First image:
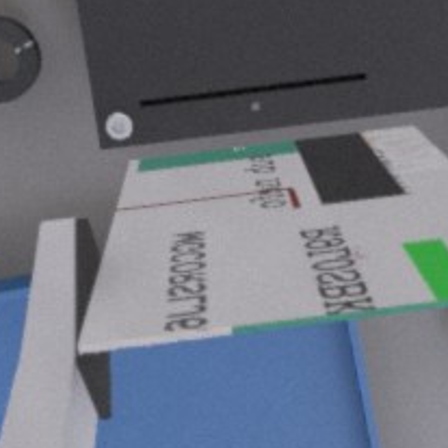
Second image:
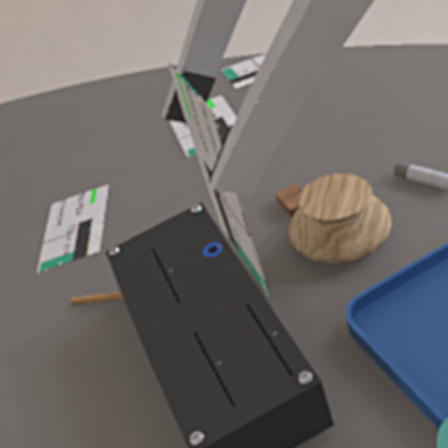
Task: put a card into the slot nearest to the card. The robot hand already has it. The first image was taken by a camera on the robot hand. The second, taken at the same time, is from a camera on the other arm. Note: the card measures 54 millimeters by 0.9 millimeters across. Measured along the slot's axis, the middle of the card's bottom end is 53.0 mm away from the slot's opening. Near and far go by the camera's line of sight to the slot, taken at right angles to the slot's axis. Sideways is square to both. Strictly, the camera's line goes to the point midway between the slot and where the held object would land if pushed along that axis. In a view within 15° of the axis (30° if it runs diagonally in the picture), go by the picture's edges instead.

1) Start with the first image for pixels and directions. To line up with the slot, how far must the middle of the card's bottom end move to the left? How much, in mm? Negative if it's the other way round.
+0.7
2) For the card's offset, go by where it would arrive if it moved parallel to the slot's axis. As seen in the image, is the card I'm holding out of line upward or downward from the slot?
downward
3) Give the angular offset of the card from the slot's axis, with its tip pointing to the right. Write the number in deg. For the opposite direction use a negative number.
0
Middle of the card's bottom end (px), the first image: x=272, y=145
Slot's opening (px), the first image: x=253, y=90
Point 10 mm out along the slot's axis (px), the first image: x=255, y=97
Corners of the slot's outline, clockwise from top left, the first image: x=143, y=100, x=362, y=73, x=363, y=80, x=144, y=106
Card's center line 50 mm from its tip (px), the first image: x=297, y=221
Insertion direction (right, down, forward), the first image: [-0.05, -0.28, 0.96]
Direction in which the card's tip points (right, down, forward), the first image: [-0.05, -0.28, 0.96]
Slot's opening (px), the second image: x=267, y=337
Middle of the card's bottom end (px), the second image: x=244, y=259
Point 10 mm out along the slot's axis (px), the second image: x=263, y=324
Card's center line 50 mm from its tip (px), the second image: x=214, y=167
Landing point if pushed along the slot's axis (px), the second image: x=270, y=335
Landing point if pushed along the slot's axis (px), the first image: x=256, y=97
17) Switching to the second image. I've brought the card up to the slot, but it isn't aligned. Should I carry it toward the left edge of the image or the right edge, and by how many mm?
The left edge, 1.8 mm
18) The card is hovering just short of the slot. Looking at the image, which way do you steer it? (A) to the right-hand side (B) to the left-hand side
B
